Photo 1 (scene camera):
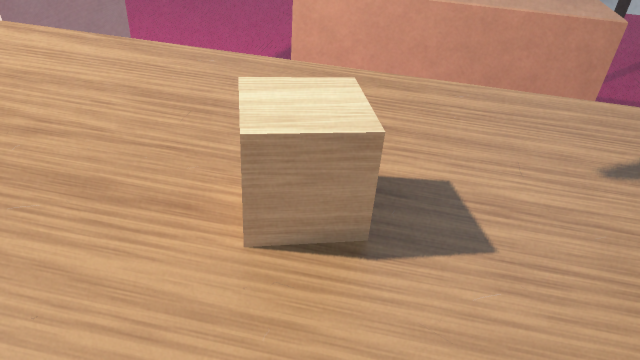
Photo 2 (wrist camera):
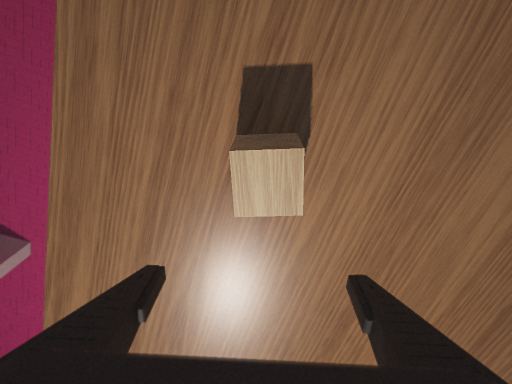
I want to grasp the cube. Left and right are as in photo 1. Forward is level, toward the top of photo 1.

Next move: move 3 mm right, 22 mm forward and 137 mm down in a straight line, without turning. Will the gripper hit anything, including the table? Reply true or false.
true
